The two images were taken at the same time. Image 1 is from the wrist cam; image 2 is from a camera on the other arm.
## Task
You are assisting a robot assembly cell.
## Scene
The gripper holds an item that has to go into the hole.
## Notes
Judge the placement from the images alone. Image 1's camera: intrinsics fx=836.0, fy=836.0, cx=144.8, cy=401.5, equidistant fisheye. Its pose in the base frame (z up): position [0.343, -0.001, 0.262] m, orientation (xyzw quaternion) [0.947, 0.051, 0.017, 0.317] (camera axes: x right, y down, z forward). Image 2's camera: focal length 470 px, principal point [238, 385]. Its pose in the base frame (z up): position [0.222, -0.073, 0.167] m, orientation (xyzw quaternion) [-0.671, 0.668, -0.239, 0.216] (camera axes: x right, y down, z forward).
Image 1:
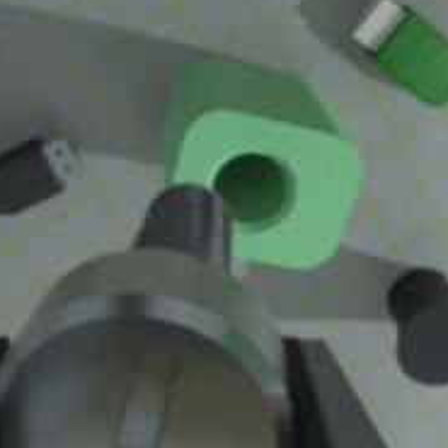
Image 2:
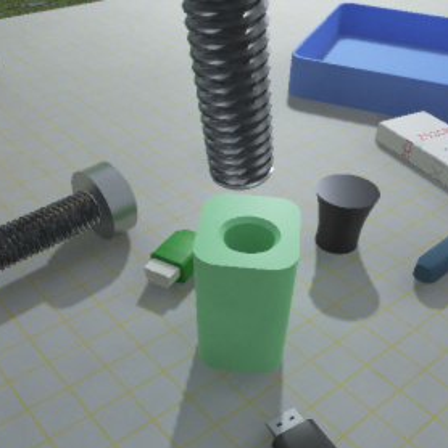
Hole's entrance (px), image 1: [251, 191]
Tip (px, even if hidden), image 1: [188, 224]
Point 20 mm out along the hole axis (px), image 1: [260, 223]
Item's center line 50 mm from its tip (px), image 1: [168, 310]
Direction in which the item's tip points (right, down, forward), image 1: [0.12, -0.48, 0.87]
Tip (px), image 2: [242, 170]
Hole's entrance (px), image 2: [249, 234]
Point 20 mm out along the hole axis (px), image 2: [252, 185]
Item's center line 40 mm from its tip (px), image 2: [226, 16]
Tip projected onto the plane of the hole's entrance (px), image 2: [238, 264]
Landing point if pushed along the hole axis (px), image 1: [182, 167]
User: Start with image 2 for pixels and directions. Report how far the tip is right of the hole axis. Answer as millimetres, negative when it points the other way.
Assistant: -3.6
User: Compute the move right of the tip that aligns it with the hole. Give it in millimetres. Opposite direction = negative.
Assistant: 3.6
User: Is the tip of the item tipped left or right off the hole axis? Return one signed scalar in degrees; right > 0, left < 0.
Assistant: 7
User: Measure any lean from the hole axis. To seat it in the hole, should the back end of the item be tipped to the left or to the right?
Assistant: right
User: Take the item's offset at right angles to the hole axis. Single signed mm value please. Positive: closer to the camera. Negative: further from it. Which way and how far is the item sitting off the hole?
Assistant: 18.9
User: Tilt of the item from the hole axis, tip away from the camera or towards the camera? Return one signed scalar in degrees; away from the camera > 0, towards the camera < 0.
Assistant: 8
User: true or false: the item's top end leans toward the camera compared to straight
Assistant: true
